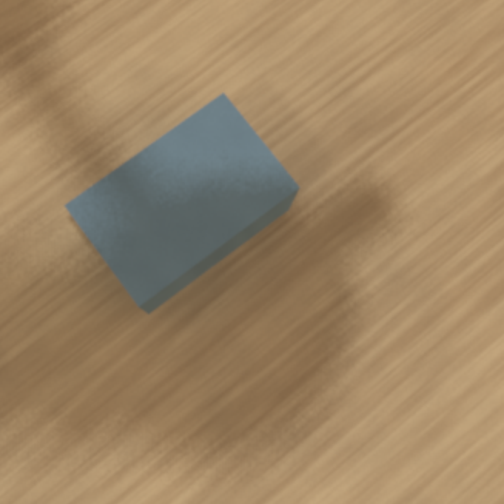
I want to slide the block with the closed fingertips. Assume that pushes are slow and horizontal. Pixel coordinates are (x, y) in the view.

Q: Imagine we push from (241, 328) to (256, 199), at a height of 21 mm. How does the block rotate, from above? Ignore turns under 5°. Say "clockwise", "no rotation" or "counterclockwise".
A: counterclockwise
